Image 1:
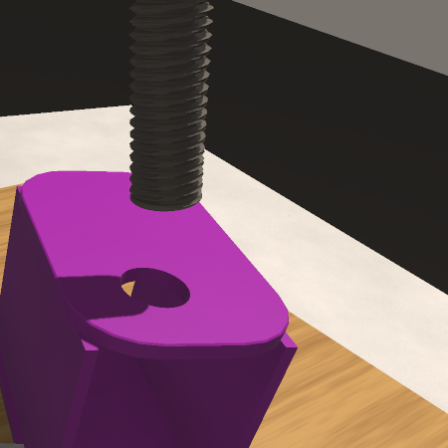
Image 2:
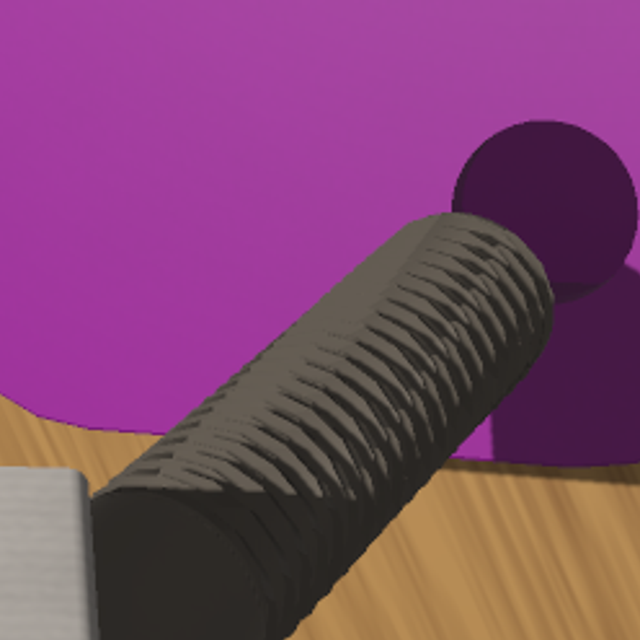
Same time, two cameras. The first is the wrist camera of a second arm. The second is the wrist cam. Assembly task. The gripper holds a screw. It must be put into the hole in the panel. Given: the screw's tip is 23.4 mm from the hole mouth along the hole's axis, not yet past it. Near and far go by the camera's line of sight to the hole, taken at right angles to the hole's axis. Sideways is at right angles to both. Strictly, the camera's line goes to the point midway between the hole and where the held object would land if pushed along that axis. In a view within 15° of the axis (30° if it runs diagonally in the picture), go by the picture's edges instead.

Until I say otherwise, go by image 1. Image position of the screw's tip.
[165, 198]
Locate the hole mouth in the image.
[154, 286]
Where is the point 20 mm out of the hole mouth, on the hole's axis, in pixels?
[177, 215]
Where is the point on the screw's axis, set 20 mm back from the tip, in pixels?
[167, 109]
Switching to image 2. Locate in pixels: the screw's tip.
[465, 298]
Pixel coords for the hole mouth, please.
[543, 213]
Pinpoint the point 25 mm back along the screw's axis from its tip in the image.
[338, 422]
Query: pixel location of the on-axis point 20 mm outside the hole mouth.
[491, 252]
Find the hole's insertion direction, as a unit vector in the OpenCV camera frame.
[0.43, -0.25, 0.87]
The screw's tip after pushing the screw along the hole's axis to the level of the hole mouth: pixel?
[527, 248]
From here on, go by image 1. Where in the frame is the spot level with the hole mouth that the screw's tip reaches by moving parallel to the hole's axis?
[140, 283]
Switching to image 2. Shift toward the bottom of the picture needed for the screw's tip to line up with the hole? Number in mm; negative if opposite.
-3.3
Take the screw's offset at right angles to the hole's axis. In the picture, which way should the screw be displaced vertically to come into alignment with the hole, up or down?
Up
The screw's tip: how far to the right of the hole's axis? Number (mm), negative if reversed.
-1.2
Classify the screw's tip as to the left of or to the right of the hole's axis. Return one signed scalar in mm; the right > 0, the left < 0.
-1.2
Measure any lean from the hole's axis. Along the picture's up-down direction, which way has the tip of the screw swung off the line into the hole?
Upward
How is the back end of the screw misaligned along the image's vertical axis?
Tilted down
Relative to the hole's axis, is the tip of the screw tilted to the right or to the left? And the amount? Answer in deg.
7° right
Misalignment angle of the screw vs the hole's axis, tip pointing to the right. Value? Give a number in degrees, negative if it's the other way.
+7
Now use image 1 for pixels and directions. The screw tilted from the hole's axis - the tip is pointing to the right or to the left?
Right
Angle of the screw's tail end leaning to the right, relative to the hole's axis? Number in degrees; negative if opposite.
-13
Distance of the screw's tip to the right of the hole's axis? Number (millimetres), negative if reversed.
-3.5
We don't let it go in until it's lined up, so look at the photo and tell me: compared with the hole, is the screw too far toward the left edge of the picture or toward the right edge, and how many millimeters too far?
Toward the left edge, 3.5 mm
